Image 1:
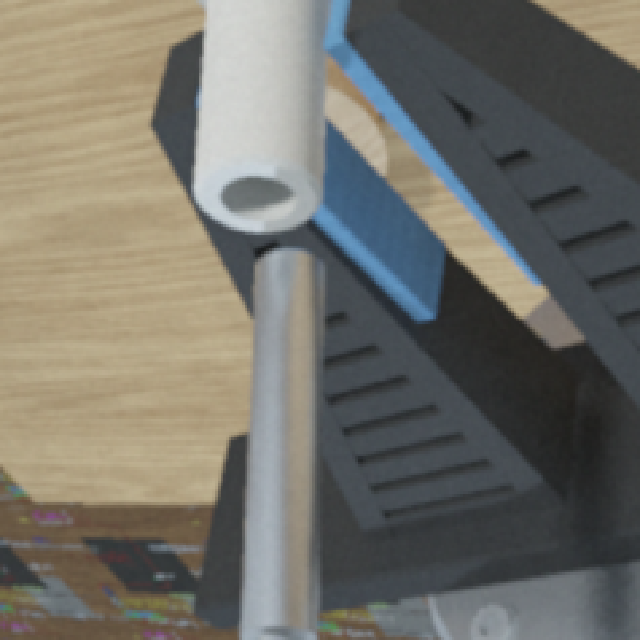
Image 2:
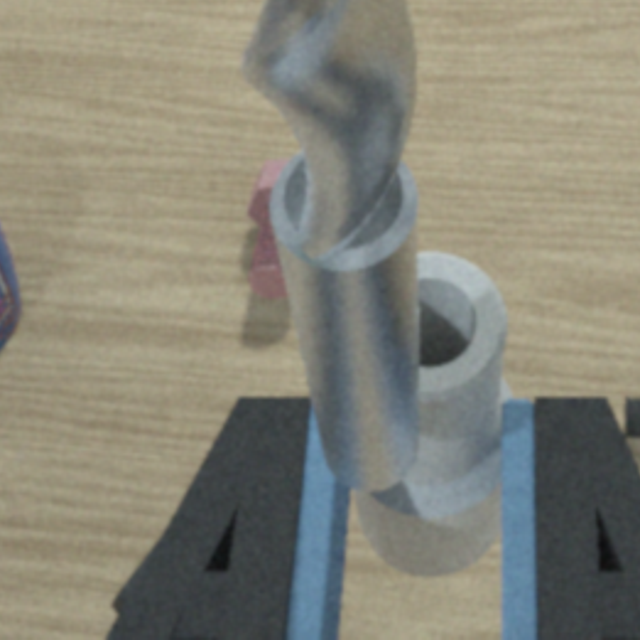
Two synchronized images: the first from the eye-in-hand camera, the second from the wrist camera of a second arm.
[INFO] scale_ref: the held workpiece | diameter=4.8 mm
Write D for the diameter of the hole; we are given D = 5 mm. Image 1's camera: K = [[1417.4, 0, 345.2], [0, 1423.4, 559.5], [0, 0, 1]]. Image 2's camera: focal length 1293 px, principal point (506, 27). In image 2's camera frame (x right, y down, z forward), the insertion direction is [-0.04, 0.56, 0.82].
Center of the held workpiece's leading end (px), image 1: (290, 263)
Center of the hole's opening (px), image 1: (258, 199)
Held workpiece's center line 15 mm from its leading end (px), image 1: (284, 461)
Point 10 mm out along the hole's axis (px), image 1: (250, 335)
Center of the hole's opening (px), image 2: (429, 321)
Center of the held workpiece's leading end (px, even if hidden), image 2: (371, 444)
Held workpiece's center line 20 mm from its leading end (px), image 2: (353, 287)
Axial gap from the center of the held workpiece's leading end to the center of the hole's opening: 0 mm
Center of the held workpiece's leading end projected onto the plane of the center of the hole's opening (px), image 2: (371, 447)
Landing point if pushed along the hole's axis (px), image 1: (290, 258)

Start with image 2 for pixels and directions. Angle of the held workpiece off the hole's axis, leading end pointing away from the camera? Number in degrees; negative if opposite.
0

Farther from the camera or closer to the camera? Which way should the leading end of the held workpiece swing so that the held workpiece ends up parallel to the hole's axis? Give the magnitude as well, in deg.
0°

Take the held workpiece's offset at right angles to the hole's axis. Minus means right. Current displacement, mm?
3 mm

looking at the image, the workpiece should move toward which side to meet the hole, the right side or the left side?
the right side

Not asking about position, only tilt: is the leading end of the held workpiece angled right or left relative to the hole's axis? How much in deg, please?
1° left

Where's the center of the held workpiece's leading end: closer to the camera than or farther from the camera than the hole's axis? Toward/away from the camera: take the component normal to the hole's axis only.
Closer

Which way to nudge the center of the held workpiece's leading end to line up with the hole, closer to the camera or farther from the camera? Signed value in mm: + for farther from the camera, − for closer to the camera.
6

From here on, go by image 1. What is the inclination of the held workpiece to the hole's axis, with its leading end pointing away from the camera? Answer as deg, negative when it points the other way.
0
